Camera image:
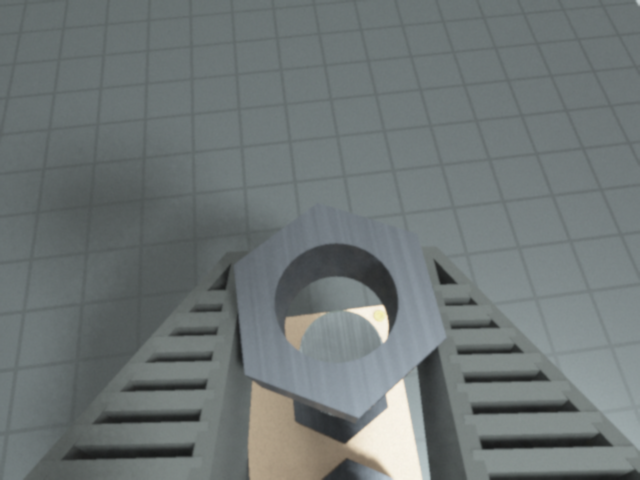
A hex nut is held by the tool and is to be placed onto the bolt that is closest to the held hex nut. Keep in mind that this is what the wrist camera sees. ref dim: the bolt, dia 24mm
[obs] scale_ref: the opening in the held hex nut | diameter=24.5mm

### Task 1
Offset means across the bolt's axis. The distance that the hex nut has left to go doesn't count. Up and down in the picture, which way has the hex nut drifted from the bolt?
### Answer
Up

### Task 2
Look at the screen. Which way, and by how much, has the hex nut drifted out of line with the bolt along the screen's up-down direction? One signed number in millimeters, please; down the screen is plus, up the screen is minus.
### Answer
-3 mm

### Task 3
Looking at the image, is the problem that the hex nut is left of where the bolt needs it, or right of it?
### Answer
It's left of it.
